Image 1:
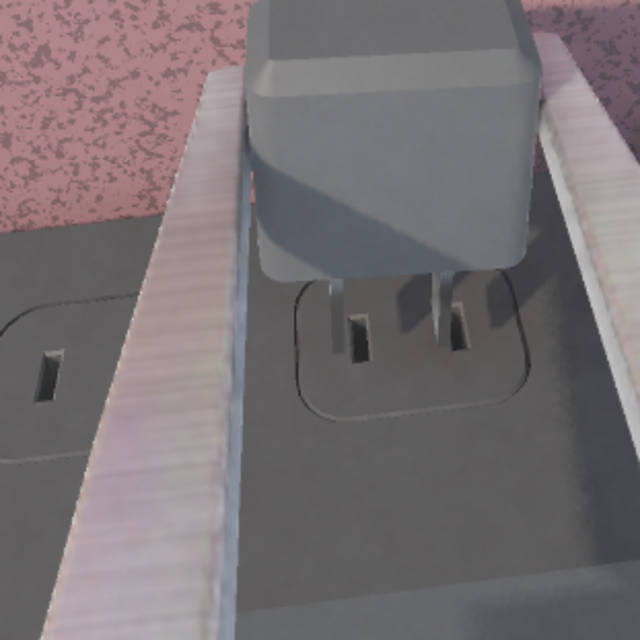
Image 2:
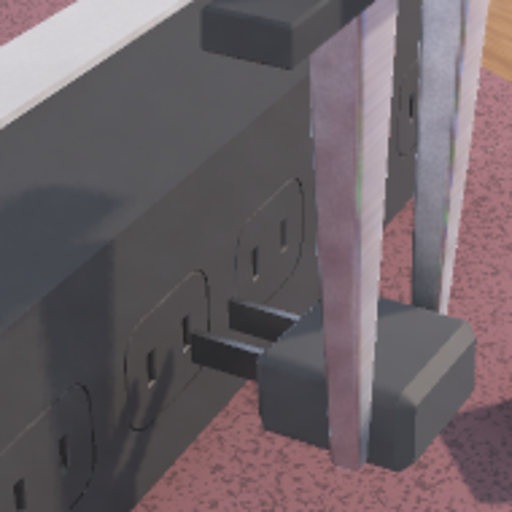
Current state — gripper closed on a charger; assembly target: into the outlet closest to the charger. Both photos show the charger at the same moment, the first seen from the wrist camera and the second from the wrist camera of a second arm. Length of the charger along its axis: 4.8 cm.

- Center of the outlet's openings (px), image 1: (408, 331)
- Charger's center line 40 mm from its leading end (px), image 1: (389, 76)
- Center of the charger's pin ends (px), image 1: (389, 330)
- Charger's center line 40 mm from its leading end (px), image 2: (406, 387)
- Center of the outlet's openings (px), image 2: (169, 350)
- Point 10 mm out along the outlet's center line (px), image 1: (404, 278)

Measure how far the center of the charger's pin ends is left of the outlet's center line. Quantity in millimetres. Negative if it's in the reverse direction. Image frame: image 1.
+2.4
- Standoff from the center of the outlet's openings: 7.4 mm

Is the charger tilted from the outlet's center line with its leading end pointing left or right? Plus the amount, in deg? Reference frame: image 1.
Left, 4°

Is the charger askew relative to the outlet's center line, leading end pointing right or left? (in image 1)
Left

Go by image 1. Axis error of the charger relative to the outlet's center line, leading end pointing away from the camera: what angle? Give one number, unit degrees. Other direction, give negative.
+1

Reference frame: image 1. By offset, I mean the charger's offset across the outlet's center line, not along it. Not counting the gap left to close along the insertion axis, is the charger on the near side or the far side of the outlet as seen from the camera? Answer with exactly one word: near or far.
near

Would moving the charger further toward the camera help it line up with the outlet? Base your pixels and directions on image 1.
No
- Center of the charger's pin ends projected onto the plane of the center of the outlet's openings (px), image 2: (175, 318)
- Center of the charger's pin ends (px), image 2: (210, 328)
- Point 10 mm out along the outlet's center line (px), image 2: (217, 363)
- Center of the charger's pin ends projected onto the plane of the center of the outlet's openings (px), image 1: (392, 370)
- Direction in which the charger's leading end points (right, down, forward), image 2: [-0.91, -0.25, 0.32]
